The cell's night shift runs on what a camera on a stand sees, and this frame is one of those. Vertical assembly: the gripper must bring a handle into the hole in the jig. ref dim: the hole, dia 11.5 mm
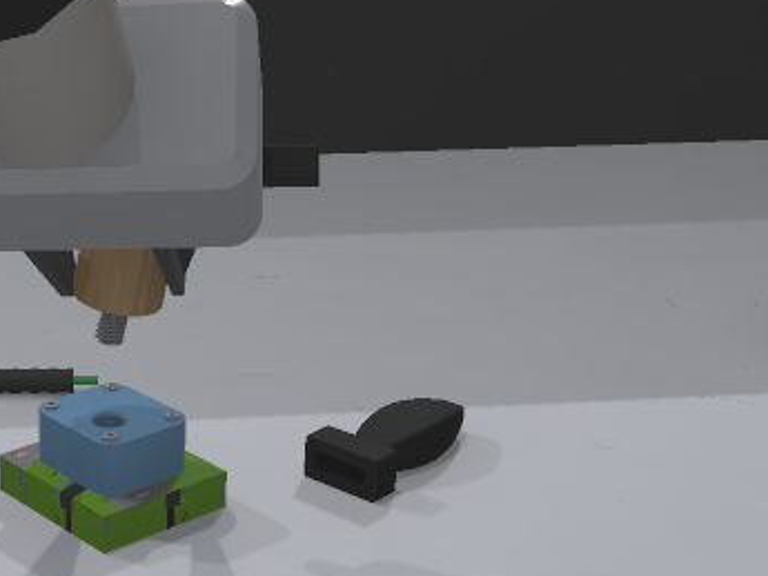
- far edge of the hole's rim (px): (109, 412)
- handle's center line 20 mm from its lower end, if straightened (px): (108, 283)
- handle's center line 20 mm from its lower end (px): (119, 285)
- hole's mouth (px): (109, 419)
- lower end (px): (108, 340)
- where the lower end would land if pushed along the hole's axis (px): (108, 422)
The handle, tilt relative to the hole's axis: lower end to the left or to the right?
left
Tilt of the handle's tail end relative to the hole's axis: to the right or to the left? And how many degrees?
right, 10°
